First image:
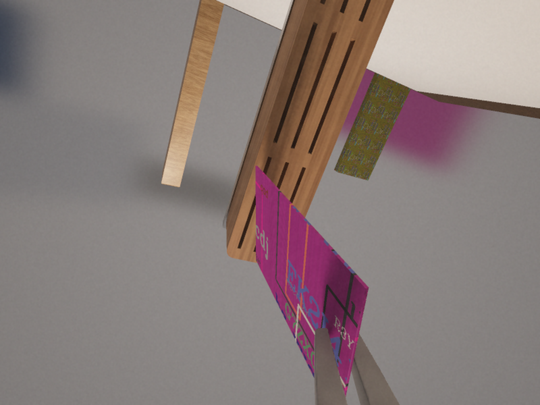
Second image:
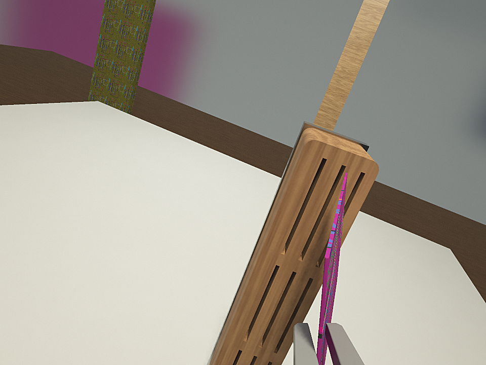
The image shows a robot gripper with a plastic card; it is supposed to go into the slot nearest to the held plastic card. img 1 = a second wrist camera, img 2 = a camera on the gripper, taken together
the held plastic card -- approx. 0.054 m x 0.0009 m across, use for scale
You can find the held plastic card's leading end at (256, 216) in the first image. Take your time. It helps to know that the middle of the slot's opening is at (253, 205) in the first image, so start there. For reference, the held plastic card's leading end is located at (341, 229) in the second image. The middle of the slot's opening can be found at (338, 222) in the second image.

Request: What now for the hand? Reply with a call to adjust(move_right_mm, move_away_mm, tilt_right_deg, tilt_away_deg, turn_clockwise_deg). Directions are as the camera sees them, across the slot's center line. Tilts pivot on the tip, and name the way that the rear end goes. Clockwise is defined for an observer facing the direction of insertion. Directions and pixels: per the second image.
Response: adjust(-0.1, 1.5, 9, 7, 19)
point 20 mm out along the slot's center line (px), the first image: (257, 222)
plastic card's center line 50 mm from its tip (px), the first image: (296, 279)
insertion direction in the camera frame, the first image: [-0.14, -0.39, 0.91]
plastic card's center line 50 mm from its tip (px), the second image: (331, 284)
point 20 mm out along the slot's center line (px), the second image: (344, 241)
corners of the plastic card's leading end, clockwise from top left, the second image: (345, 175), (347, 175), (337, 278), (335, 278)
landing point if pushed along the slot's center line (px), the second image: (338, 219)
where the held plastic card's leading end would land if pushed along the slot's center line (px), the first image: (254, 207)
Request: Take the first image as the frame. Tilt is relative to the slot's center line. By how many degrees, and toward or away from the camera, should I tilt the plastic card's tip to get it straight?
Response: 6 degrees, away from the camera.
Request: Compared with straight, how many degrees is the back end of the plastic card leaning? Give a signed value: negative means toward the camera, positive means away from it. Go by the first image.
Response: +6°
